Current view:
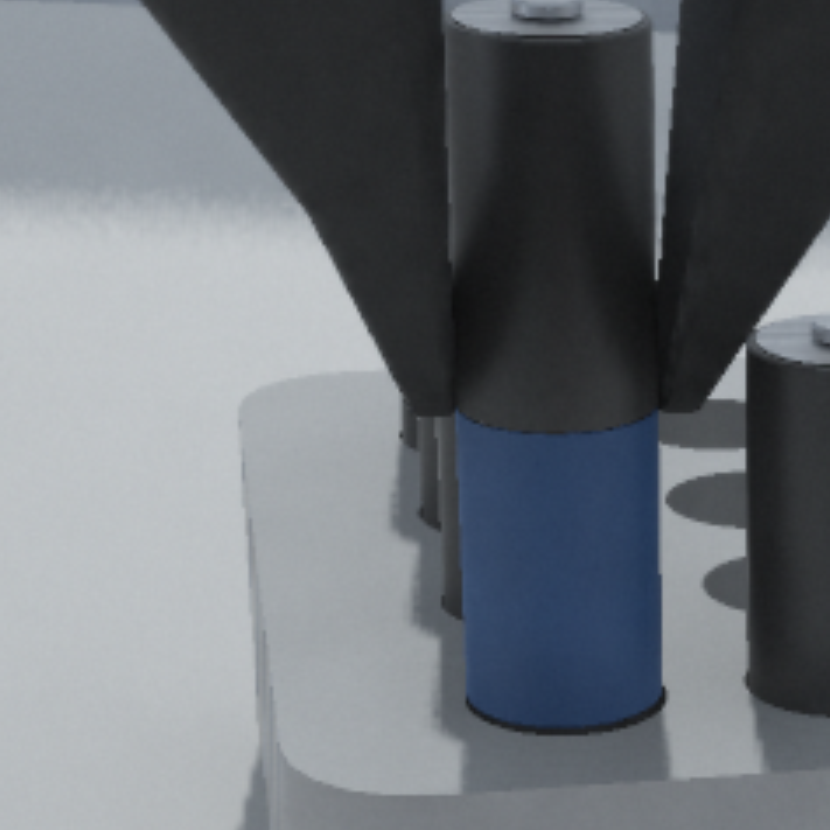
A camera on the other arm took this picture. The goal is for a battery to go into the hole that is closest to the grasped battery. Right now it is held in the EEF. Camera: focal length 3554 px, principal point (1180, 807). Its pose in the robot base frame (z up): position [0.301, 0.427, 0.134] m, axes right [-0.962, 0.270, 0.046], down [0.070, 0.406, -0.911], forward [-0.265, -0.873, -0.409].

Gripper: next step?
It's lined up and straight, so push it straight in.
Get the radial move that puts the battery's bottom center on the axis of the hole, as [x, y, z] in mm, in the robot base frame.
[-0.2, 0.1, 0.0]
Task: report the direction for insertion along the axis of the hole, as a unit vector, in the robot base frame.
[0.00, 0.00, -1.00]
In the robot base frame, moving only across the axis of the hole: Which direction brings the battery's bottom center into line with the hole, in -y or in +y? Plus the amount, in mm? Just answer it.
0 mm
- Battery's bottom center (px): (564, 693)
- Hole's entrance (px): (567, 696)
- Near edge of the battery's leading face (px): (565, 732)
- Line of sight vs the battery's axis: 67°
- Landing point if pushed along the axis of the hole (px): (564, 696)
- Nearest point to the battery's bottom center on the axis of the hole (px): (567, 694)
